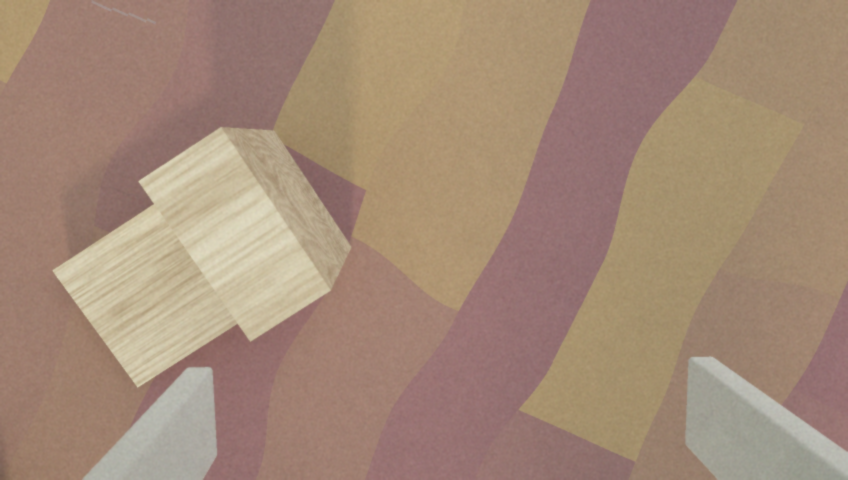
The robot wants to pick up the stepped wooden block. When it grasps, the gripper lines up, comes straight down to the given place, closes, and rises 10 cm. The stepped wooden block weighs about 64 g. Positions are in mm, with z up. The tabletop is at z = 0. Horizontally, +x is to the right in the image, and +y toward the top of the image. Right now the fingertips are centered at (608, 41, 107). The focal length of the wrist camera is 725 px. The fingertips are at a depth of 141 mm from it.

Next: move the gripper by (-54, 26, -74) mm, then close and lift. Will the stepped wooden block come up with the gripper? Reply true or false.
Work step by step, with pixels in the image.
Open fingertips: (87, 230) and (409, 225)
Their height above the table: 33 mm
Way in: clear.
The fingers overlap it by 37 mm from their tips.
Width at the pads: 36 mm
Once gripped, the pads press on it head-on.
Weight: about 64 g
Center of mass: (235, 239), 13 mm horizontally from the middle of where it's gripped
The pads can hold that.
Answer: true

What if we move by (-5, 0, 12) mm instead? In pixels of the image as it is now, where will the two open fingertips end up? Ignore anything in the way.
(166, 438) and (682, 426)

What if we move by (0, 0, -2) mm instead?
(217, 409) and (683, 398)
